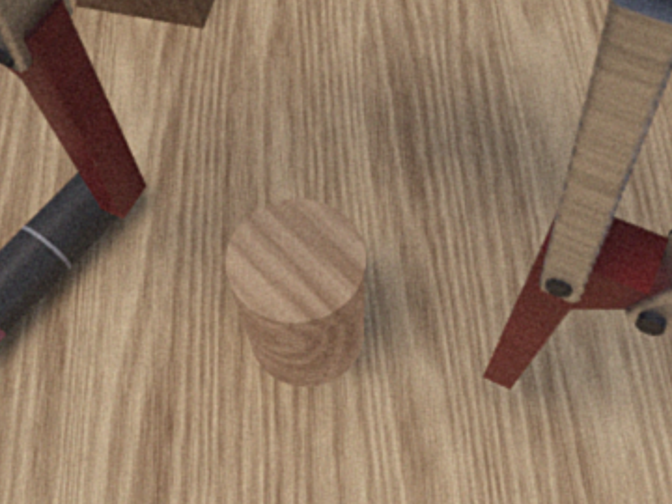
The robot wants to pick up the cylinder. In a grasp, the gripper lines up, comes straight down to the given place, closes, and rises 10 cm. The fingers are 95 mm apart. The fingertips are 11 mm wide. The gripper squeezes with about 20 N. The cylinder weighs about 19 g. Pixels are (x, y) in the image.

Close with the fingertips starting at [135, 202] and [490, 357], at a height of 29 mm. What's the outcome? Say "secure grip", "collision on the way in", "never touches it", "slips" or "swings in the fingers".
secure grip
